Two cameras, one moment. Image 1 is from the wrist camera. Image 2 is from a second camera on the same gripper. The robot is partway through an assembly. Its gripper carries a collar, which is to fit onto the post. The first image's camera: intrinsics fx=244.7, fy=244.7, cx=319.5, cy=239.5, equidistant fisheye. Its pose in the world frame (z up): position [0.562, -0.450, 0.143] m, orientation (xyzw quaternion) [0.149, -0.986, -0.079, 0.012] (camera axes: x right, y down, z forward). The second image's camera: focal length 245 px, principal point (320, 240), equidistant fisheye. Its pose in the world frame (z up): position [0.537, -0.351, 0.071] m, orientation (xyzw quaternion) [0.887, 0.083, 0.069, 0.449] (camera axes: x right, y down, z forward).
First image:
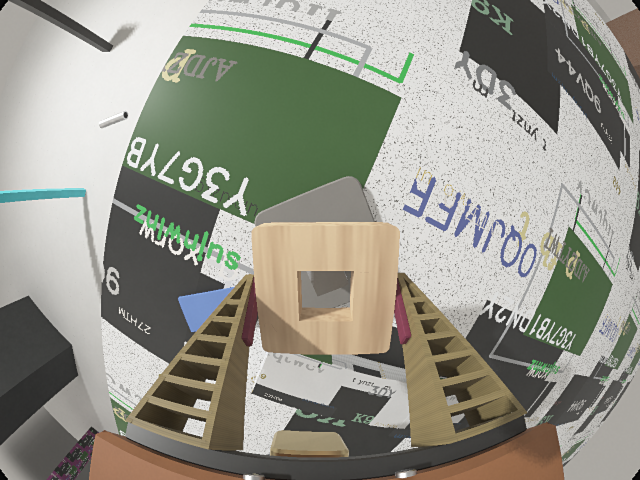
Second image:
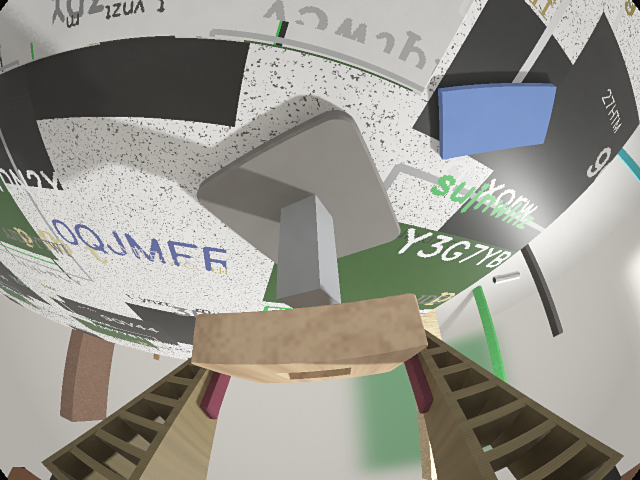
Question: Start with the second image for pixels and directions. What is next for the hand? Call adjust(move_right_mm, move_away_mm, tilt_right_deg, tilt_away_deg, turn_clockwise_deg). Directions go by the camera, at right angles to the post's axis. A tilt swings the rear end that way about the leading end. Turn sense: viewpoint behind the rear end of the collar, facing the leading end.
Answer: adjust(-0.7, 0.5, -2, 1, -22)
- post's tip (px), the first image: (327, 275)
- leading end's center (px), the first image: (325, 285)
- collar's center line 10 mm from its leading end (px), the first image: (325, 295)
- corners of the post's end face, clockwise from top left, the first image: (304, 266), (336, 253), (349, 284), (317, 296)
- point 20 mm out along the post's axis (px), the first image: (328, 292)
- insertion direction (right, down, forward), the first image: [0.00, -0.16, 0.99]
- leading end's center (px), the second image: (313, 337)
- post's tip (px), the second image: (309, 302)
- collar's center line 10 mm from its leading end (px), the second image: (316, 370)
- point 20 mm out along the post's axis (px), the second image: (312, 366)
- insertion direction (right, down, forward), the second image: [-0.05, -0.81, 0.59]
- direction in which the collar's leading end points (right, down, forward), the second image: [-0.08, -0.79, 0.60]
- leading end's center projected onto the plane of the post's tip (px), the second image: (312, 301)
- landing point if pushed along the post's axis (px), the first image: (325, 276)
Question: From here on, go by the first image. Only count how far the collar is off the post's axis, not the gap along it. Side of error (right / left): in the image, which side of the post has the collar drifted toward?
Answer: Left
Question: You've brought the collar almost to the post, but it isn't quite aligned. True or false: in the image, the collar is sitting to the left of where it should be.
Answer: True
